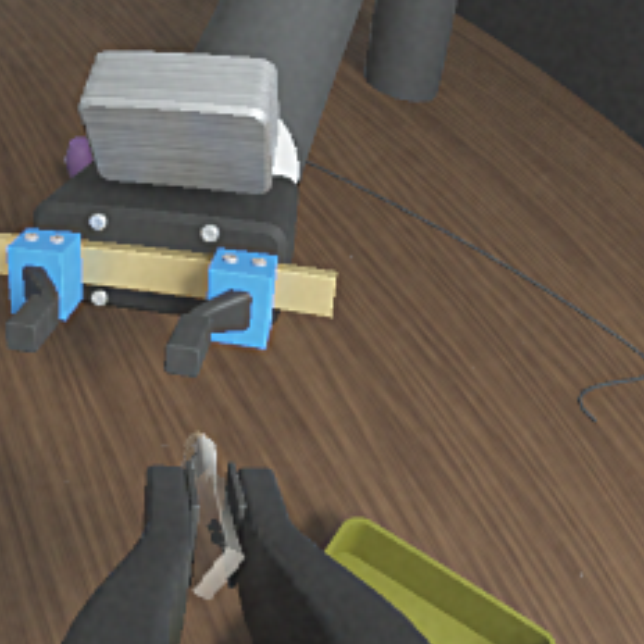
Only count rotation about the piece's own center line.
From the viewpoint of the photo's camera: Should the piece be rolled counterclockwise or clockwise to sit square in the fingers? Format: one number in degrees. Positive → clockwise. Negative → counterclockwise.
-29

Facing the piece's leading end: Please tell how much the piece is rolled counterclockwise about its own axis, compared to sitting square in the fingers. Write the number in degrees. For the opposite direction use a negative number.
29

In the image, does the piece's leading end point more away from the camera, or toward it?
away
